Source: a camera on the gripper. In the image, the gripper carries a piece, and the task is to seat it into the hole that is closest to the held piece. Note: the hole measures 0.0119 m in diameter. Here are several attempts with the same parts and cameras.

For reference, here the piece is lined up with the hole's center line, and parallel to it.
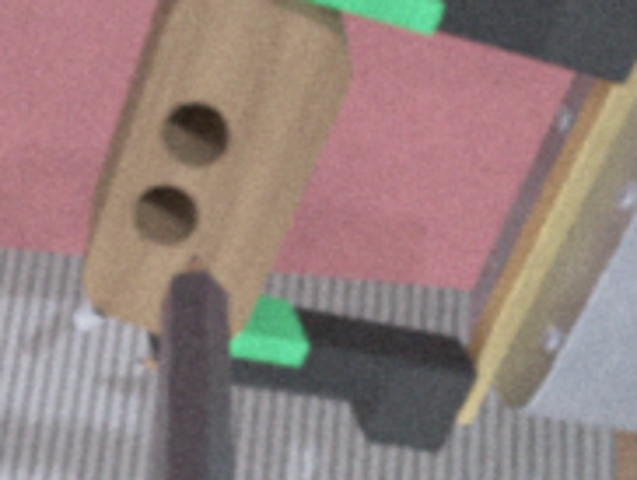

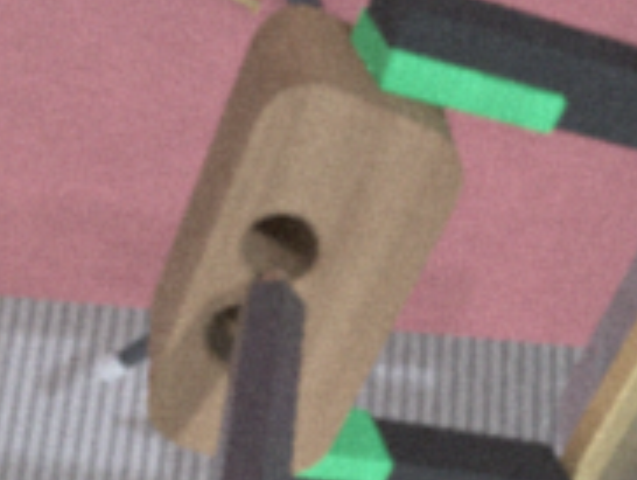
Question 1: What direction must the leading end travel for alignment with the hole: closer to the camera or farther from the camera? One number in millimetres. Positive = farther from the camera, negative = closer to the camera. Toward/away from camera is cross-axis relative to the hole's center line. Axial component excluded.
-1.3
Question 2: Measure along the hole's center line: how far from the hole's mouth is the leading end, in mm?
2.5 mm
